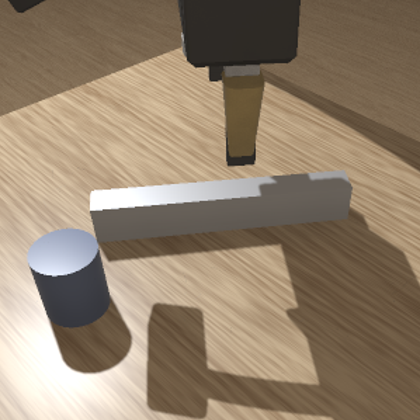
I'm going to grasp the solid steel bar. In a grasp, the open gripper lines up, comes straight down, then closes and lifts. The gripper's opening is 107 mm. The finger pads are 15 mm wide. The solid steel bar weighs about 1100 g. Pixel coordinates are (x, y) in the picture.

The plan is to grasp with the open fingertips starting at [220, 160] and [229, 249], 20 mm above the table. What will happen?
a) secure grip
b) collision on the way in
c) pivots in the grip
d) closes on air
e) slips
a
